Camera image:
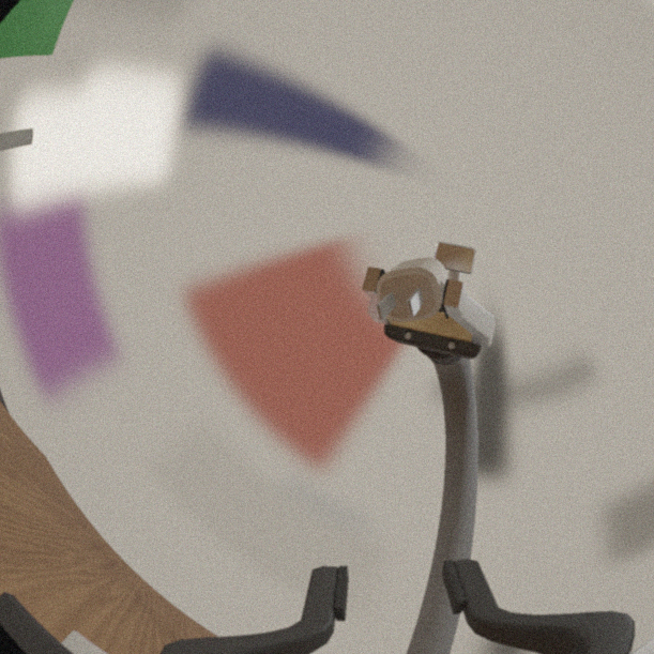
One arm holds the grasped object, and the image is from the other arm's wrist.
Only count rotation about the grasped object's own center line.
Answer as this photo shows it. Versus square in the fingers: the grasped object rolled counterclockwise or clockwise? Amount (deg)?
Counterclockwise, 18°
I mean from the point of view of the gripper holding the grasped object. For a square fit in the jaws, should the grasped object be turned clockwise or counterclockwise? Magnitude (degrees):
Counterclockwise, 18°
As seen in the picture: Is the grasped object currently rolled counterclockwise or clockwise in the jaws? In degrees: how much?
Counterclockwise, 18°
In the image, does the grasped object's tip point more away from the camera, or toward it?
Toward
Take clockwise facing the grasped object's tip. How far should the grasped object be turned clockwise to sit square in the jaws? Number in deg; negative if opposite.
+18
